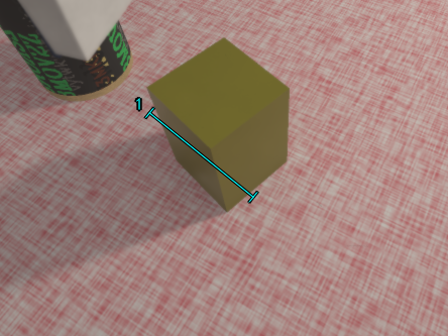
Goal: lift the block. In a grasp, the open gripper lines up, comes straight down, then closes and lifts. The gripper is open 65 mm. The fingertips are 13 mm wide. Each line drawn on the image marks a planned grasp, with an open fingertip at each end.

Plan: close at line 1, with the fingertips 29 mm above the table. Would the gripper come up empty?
No.
